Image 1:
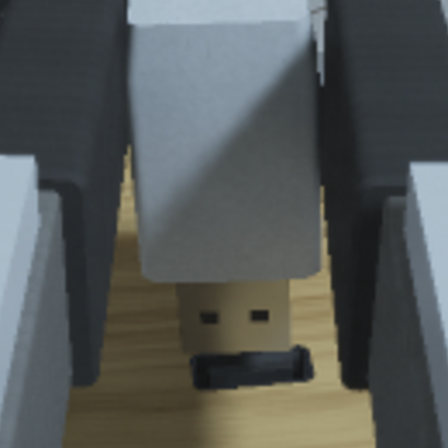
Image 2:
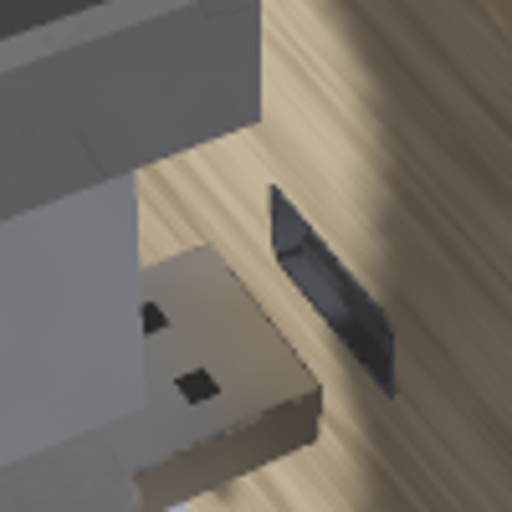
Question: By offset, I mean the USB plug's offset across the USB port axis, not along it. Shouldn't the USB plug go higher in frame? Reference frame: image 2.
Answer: Yes
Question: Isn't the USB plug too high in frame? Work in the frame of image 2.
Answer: No
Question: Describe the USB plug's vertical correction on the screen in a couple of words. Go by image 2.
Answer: Move it up
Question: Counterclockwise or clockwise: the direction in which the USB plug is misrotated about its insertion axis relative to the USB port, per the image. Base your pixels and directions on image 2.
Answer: clockwise
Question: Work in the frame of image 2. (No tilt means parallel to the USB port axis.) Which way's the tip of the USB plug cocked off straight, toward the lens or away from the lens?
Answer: Away
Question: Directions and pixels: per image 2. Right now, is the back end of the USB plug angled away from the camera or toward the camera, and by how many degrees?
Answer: Toward the camera, 2 degrees
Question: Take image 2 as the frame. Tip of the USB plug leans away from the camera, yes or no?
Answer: Yes
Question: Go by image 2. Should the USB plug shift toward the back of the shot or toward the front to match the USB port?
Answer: Toward the back
